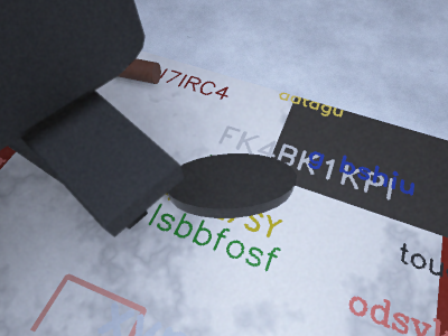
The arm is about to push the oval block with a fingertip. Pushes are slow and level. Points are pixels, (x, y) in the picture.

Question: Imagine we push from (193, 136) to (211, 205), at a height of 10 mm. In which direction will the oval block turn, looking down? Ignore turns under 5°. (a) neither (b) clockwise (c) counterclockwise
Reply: c
